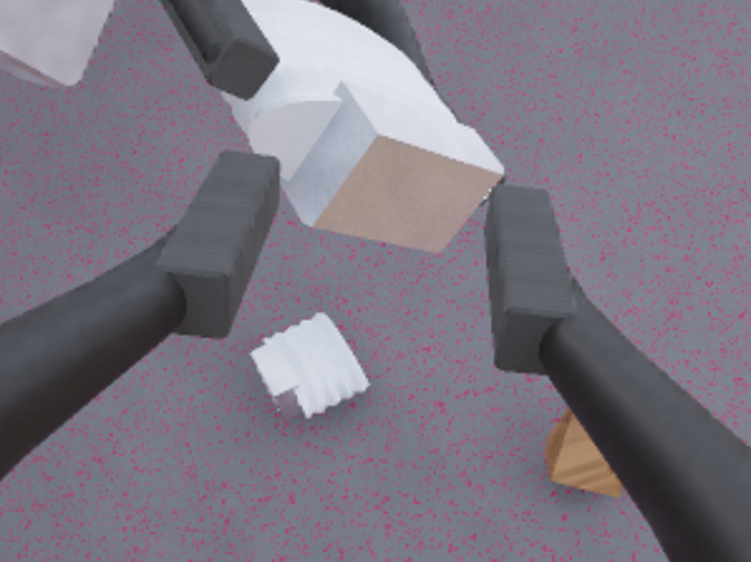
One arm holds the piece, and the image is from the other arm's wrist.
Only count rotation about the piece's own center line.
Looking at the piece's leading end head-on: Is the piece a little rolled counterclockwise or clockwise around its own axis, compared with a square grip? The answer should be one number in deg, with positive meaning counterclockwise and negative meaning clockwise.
7
